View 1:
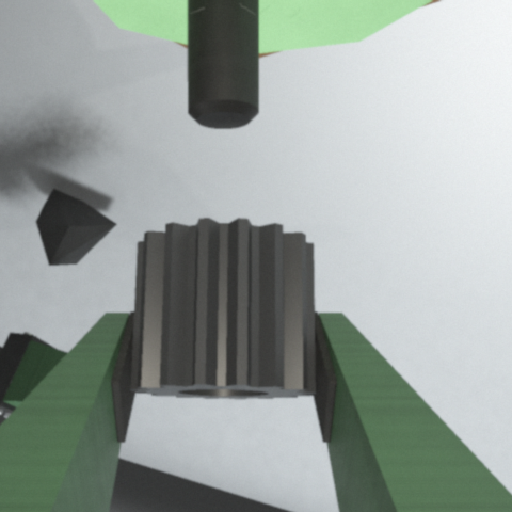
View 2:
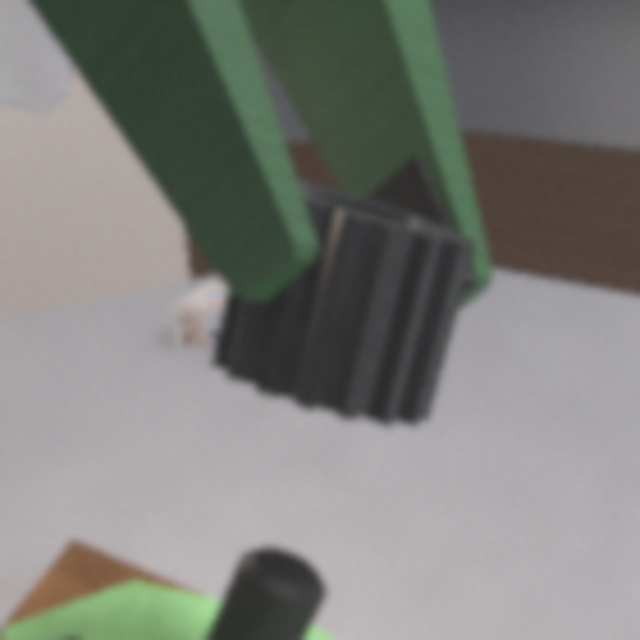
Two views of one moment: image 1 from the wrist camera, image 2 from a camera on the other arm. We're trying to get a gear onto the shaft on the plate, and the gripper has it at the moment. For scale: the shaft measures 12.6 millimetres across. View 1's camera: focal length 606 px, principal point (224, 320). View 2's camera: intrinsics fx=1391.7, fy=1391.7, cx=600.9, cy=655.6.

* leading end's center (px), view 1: (225, 249)
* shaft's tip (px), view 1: (223, 121)
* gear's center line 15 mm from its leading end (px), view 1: (224, 339)
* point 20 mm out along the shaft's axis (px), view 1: (223, 235)
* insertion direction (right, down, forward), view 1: [0.00, -1.00, -0.01]
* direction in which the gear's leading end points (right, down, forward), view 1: [0.02, -0.98, 0.20]
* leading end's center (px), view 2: (321, 389)
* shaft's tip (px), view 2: (288, 566)
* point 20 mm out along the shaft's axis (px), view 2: (346, 439)
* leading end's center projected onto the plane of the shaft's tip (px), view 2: (257, 536)
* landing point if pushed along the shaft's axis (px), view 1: (225, 107)
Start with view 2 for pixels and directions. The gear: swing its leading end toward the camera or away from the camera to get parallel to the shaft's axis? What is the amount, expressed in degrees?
7 deg away
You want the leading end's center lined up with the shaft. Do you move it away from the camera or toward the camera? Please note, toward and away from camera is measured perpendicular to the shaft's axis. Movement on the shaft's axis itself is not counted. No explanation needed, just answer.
toward
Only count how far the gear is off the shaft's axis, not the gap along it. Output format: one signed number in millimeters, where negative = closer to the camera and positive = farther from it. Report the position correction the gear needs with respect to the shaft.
-4.7
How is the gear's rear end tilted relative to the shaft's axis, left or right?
left
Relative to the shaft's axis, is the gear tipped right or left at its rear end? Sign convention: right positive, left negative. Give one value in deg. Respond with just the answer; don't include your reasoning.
-10
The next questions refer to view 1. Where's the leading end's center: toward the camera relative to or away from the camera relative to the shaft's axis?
toward
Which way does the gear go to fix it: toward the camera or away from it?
Away from the camera, 7.2 mm.
